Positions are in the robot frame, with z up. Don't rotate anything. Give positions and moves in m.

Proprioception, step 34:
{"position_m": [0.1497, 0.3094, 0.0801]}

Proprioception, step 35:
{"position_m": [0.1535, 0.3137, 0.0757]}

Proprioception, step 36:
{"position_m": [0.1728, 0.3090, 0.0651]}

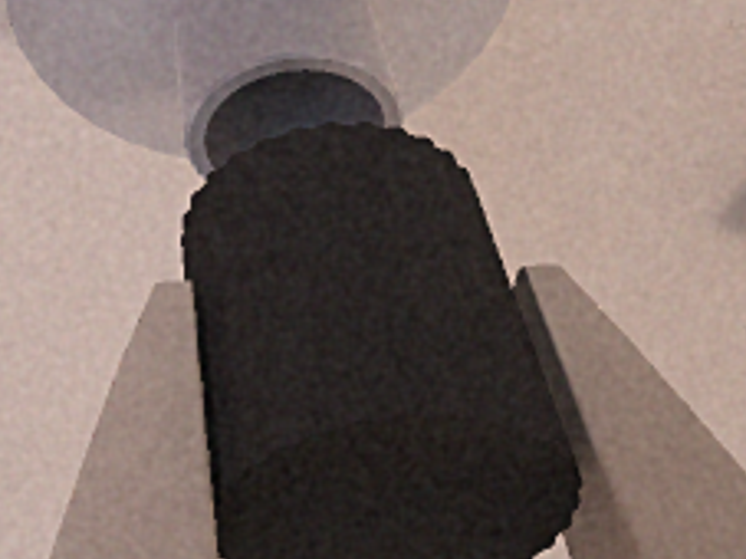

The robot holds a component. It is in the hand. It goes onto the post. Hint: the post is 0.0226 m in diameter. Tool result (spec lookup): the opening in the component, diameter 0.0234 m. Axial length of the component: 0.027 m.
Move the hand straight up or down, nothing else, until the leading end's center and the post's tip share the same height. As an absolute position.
[0.1728, 0.3090, 0.0546]
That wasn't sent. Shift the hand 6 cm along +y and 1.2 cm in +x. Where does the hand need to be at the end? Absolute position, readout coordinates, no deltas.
[0.1848, 0.3690, 0.0651]
